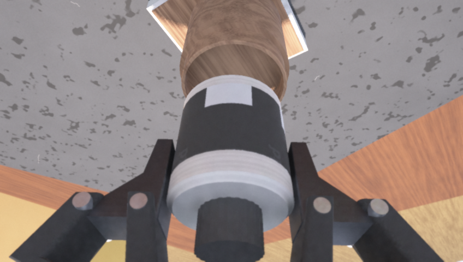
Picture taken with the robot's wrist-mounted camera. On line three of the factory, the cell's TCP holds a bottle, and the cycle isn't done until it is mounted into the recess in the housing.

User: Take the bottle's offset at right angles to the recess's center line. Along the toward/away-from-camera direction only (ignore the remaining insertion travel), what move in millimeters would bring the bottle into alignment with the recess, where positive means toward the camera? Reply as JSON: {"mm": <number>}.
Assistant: {"mm": 2}

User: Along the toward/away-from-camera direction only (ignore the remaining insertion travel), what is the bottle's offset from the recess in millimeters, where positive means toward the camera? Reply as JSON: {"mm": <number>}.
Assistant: {"mm": -2}
